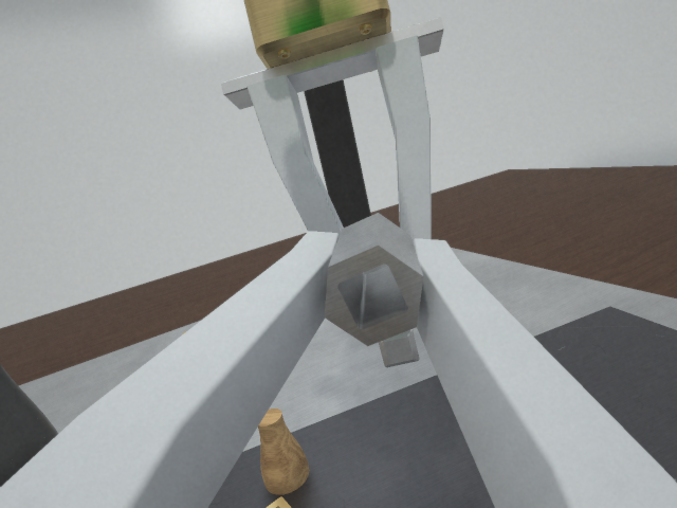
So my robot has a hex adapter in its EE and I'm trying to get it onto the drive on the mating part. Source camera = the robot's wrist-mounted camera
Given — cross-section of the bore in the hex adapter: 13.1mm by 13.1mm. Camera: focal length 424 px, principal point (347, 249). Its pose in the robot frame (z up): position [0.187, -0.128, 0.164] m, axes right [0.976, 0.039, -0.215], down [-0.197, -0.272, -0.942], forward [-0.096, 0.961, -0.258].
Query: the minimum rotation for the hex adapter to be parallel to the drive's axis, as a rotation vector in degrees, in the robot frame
[-3, 0, 2]

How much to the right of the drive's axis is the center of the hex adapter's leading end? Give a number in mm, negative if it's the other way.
-4.3

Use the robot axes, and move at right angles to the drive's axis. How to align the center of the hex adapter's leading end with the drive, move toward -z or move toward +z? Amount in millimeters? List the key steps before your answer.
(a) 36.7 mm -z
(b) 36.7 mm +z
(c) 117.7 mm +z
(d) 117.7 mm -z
Move to the right ≈ 4.3 mm, along [1.00, 0.00, -0.09]
Move away from the viewer ≈ 36.7 mm, along [-0.09, -0.06, -0.99]
z: 4.3 × -0.09 + 36.7 × -0.99 = -36.7 mm
Answer: a

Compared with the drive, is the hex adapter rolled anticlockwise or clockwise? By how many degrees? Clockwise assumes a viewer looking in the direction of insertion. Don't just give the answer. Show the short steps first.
Across its leading end, its midline runs from (341, 265) to (408, 236)
Matched to the drive, that would run from (339, 259) to (410, 242)
So it's rolled about 10° anticlockwise
Answer: Anticlockwise, 10 degrees

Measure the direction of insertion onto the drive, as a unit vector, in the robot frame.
[0.00, 1.00, -0.06]

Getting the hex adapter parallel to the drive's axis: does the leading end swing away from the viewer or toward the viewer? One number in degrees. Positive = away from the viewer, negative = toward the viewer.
+3

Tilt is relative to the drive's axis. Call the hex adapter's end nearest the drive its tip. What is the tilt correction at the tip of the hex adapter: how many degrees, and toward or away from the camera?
3° away from the camera

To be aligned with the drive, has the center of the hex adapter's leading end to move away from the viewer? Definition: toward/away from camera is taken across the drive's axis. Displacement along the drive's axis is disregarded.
Yes

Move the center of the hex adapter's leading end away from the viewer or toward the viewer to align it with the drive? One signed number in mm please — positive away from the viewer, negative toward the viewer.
+36.7

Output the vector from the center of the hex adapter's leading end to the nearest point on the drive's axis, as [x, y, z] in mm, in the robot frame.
[1.2, -2.1, -36.8]

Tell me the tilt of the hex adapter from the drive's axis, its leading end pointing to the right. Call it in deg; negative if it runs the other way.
+1
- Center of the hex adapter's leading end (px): (374, 250)
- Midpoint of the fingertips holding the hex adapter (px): (374, 262)
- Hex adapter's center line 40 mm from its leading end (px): (372, 296)
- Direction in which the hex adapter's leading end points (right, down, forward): [0.07, -0.27, 0.96]
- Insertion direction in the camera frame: [0.05, -0.22, 0.97]
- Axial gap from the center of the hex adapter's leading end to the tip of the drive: 0.7 mm
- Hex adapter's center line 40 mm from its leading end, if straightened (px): (376, 288)
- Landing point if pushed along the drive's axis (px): (374, 250)
